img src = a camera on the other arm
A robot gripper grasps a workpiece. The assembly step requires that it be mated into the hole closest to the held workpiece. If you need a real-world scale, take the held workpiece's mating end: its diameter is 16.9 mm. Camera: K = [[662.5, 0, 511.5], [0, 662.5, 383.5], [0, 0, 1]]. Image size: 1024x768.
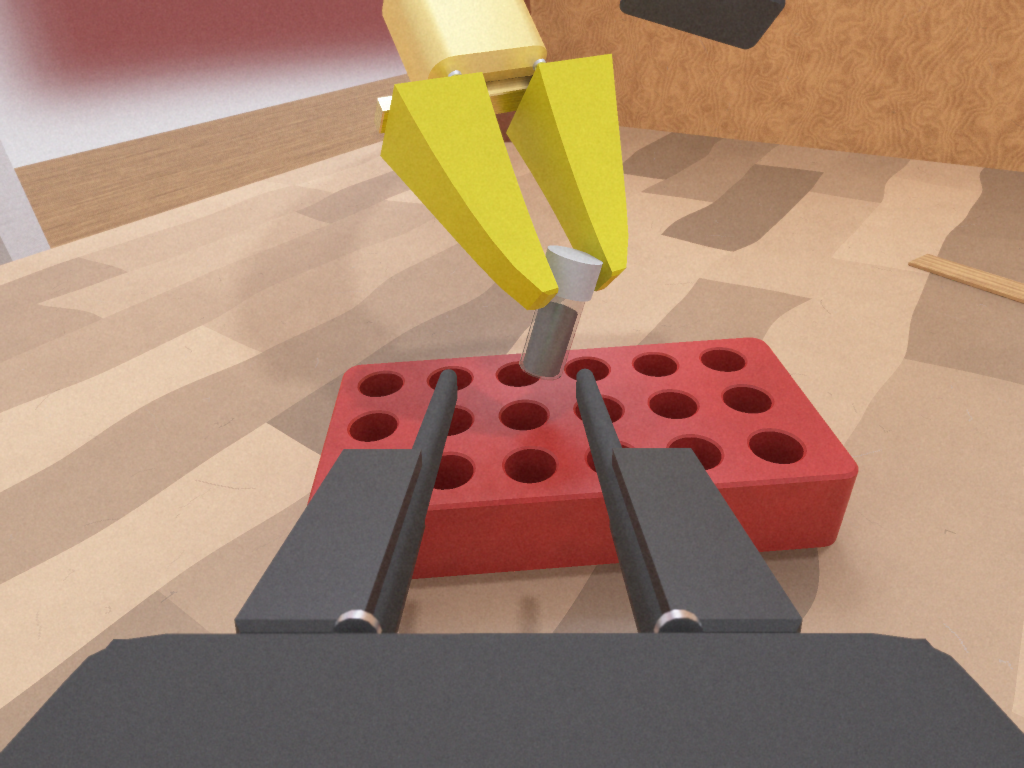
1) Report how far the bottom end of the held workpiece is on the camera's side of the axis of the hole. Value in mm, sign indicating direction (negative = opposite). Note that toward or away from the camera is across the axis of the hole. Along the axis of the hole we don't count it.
-4.2

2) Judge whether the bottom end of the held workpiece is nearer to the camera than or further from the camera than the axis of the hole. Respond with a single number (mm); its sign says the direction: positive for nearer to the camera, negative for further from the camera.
-4.2

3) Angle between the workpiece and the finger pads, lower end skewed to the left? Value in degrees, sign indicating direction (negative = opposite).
20

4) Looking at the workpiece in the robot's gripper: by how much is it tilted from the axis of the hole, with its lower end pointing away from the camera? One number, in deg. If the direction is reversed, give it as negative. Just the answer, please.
-10

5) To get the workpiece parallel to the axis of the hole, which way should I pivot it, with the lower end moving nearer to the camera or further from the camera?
Further

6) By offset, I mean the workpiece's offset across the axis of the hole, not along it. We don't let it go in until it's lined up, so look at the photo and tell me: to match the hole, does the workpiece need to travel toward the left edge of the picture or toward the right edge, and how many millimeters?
Toward the left edge, 6.6 mm

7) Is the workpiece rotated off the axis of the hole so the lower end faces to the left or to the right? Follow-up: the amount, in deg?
Left, 17°

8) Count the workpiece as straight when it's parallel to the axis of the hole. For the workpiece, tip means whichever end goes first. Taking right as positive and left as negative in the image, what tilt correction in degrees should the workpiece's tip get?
17°
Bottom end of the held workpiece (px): (539, 371)
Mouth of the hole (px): (524, 414)
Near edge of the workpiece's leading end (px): (541, 379)
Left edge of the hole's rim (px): (500, 415)
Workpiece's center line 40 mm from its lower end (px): (570, 270)
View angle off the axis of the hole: 53°
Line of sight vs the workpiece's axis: 69°
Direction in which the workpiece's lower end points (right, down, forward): [-0.25, 0.88, 0.39]

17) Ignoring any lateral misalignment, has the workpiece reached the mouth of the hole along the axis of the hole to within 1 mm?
No
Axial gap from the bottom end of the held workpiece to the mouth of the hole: 17.0 mm
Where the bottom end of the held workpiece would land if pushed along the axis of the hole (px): (540, 407)
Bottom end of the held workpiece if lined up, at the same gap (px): (522, 377)
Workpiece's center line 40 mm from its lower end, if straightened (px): (537, 273)
